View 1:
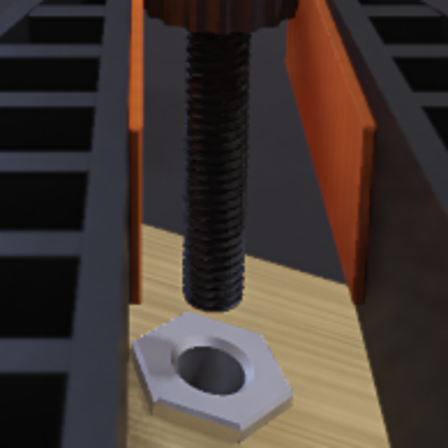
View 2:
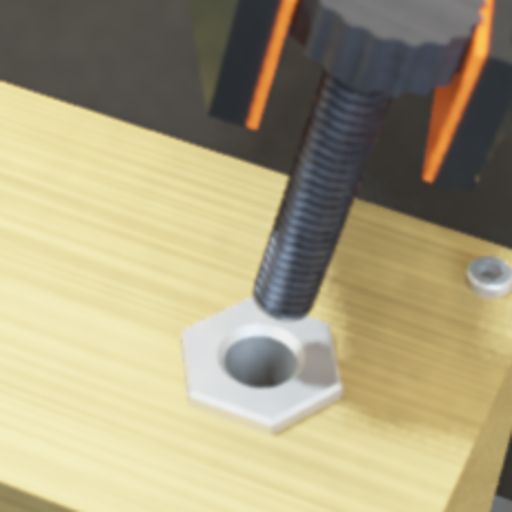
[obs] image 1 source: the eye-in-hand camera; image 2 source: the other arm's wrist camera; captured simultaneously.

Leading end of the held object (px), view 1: [213, 295]
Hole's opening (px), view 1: [212, 364]
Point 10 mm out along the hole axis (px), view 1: [232, 278]
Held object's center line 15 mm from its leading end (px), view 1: [215, 156]
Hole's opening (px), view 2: [261, 356]
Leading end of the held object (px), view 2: [282, 299]
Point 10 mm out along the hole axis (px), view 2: [267, 280]
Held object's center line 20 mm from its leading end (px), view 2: [340, 134]
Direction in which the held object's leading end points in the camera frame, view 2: [-0.24, 0.59, 0.77]
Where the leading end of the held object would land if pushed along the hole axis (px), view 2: [276, 358]
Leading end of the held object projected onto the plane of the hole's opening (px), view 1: [197, 362]
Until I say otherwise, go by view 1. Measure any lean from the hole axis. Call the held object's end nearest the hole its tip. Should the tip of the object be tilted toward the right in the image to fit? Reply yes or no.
no
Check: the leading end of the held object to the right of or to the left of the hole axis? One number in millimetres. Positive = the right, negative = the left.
-1.5
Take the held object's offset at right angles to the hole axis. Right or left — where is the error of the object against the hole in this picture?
Left
